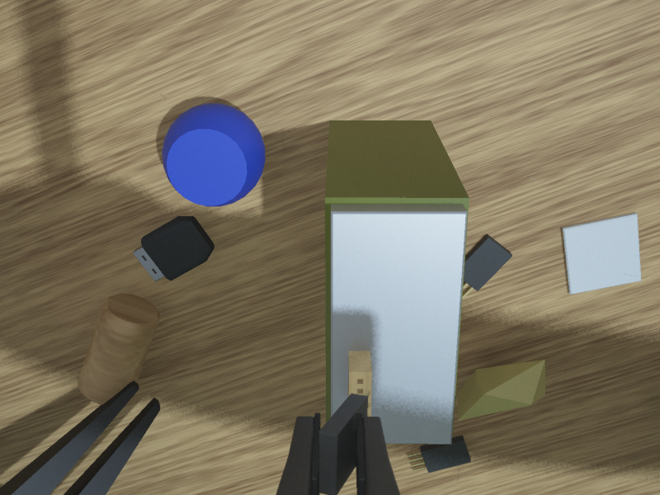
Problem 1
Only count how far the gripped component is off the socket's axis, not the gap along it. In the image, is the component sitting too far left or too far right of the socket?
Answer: Right
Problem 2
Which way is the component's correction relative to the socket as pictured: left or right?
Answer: Left
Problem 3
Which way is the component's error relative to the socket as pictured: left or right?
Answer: Right
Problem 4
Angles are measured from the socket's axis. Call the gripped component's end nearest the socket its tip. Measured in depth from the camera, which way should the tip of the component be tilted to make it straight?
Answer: Toward the camera
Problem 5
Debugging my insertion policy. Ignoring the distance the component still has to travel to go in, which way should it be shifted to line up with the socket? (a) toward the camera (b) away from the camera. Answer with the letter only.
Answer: b
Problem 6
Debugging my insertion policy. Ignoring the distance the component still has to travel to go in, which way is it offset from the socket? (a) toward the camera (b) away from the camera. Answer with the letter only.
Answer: a
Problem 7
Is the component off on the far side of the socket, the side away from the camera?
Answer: No
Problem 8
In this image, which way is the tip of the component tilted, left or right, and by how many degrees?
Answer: Right, 19 degrees
